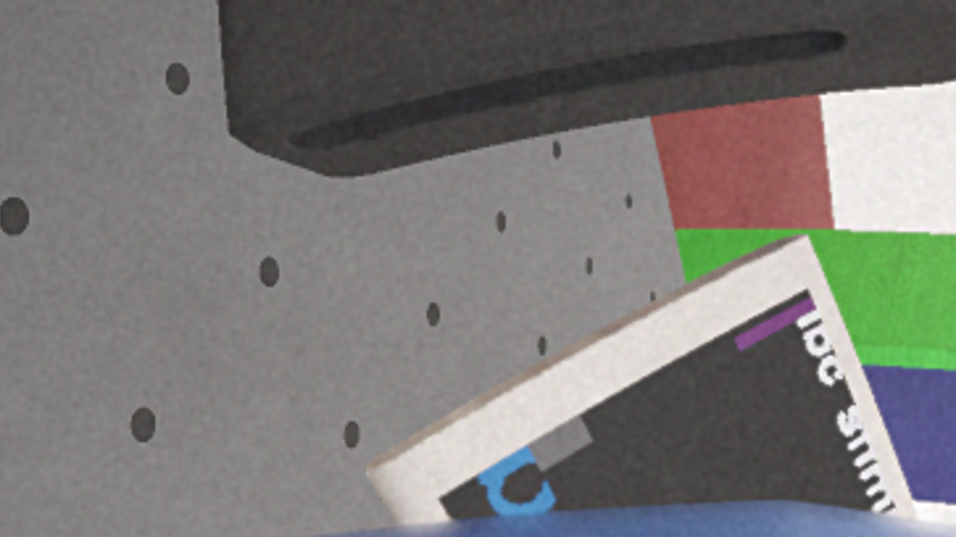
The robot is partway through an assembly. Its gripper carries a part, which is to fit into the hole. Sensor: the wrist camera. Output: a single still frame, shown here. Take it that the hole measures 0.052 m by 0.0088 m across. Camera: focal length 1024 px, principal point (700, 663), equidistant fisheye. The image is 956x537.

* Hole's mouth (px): (555, 83)
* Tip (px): (597, 336)
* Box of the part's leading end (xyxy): [368, 233, 805, 470]
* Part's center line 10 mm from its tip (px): (640, 426)
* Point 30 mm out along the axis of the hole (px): (600, 403)
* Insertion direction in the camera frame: [-0.13, -0.95, -0.28]
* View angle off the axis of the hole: 73°
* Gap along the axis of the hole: 23.6 mm
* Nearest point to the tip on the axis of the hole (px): (590, 333)
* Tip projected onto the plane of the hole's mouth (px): (564, 102)

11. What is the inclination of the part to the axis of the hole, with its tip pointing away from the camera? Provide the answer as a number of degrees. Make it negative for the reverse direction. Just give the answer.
-10

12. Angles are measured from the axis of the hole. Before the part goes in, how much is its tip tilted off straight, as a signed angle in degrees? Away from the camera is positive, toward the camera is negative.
-10°

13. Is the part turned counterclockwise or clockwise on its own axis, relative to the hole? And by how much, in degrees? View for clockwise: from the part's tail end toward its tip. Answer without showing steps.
31° clockwise

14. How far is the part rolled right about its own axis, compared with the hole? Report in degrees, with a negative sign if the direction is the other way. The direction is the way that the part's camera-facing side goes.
31

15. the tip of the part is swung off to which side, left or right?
left

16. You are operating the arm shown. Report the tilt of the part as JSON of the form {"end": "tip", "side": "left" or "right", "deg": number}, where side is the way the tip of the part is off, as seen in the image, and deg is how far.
{"end": "tip", "side": "left", "deg": 17}

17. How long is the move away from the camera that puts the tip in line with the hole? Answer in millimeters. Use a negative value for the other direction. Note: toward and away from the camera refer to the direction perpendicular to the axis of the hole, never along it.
-6.8

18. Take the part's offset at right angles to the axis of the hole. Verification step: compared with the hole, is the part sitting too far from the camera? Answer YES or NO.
YES

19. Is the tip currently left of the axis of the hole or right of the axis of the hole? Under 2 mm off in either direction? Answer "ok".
ok
